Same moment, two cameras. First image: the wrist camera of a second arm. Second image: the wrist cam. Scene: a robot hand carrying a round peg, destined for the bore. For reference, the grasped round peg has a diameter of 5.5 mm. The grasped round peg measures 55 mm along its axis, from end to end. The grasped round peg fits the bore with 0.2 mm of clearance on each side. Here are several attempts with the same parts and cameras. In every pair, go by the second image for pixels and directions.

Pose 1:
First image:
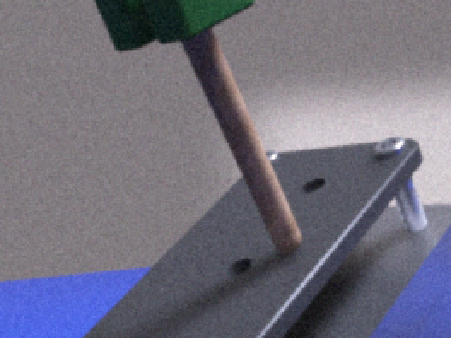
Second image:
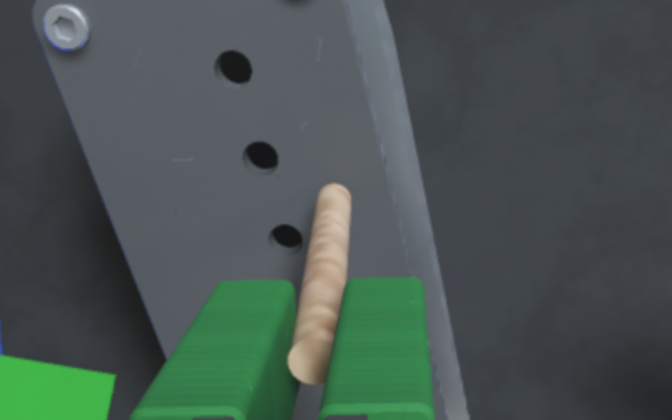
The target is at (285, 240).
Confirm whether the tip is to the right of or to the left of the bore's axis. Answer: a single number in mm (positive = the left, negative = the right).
-5.7

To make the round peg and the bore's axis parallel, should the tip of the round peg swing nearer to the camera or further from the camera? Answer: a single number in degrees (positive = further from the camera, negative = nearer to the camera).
-0.8
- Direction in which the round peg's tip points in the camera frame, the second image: [-0.04, -0.43, 0.90]

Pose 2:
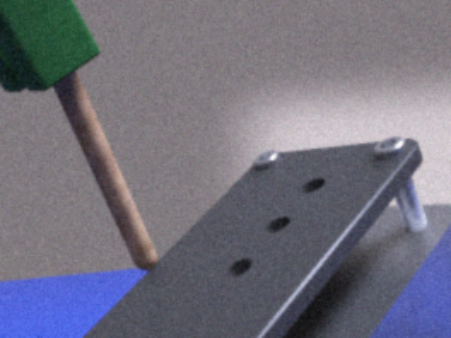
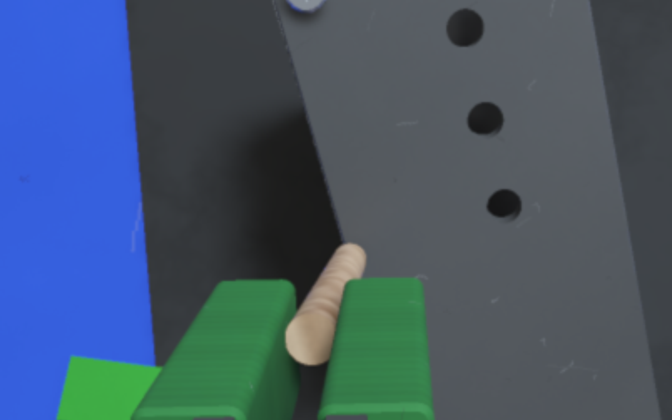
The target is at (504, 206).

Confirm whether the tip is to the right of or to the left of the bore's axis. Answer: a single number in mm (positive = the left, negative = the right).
25.4

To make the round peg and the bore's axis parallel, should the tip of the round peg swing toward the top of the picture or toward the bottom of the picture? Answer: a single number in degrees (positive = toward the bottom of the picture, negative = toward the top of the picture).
-7.7
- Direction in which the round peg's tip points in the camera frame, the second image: [0.01, -0.20, 0.98]

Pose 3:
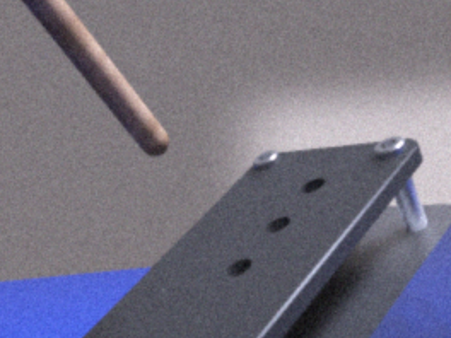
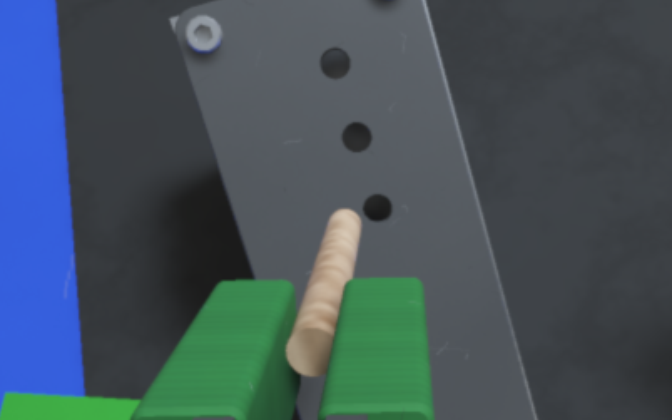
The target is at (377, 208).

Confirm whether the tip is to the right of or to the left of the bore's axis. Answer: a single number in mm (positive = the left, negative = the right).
6.1

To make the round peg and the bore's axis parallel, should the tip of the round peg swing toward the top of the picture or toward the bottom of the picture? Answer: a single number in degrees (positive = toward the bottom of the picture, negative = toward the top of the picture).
8.9
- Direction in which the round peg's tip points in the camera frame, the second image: [0.00, -0.33, 0.94]

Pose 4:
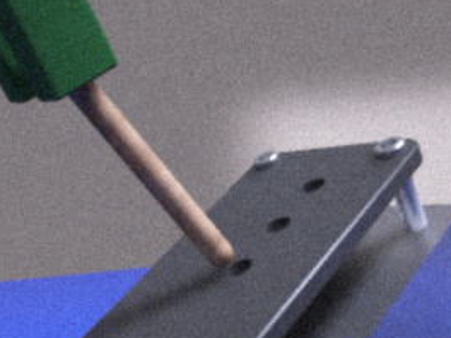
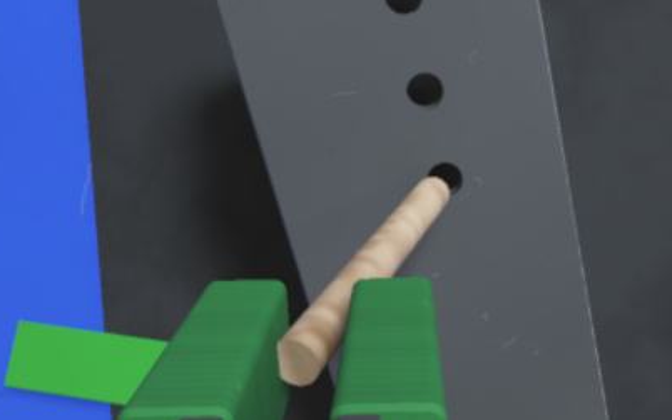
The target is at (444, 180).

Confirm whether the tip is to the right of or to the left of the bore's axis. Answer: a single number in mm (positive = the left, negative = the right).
1.4

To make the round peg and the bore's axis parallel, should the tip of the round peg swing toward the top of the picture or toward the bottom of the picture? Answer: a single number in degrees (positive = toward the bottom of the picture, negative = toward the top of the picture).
4.7
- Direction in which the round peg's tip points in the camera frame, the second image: [0.30, -0.44, 0.85]

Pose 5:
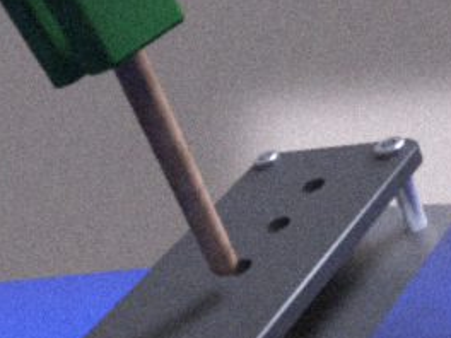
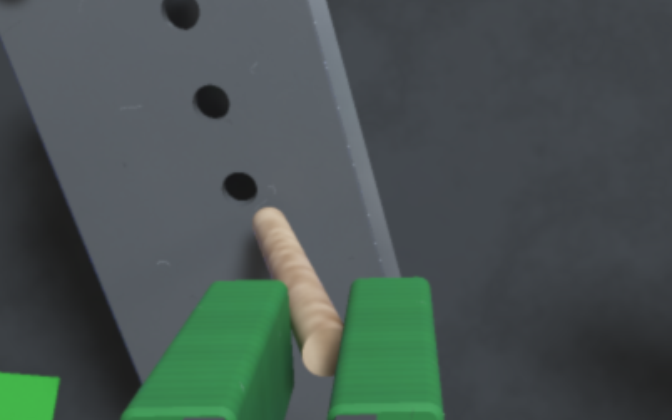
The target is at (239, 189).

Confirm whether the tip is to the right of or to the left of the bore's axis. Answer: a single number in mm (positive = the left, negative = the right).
-4.5

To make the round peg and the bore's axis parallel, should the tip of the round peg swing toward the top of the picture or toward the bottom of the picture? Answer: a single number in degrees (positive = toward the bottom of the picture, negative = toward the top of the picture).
0.6
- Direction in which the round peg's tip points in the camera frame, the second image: [-0.26, -0.34, 0.90]

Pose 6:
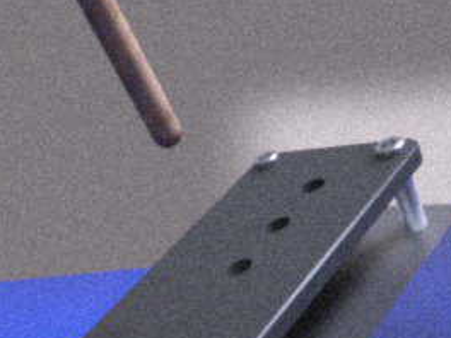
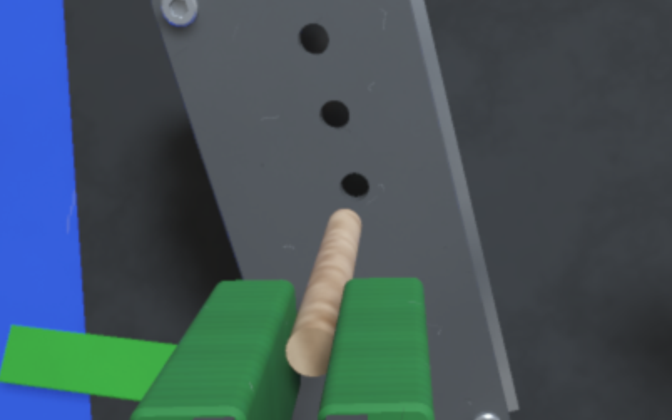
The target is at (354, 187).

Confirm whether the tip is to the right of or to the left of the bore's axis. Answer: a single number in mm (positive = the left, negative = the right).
0.0

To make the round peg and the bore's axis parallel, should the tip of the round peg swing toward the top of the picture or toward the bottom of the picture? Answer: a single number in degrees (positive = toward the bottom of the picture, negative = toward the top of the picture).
0.0
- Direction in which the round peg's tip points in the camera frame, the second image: [0.00, -0.33, 0.94]
